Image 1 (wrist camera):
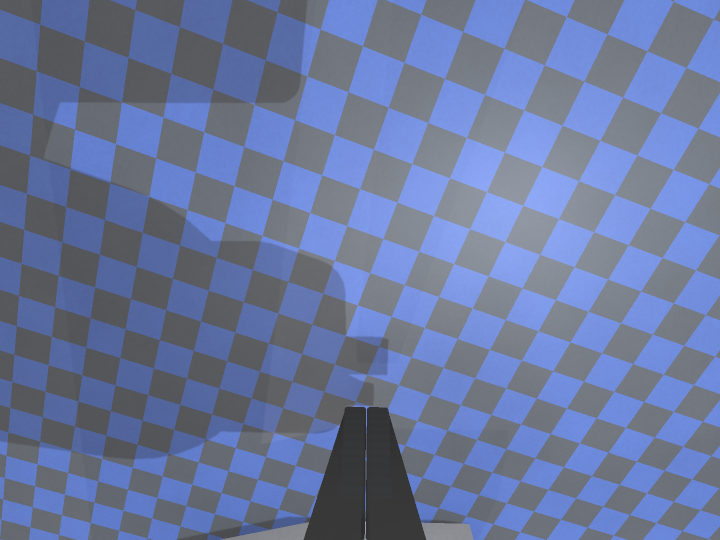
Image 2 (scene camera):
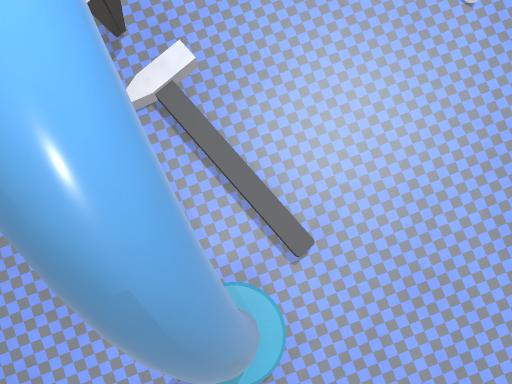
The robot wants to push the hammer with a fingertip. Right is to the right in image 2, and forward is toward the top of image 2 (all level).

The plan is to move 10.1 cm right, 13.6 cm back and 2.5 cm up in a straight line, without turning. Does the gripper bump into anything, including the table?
Yes.
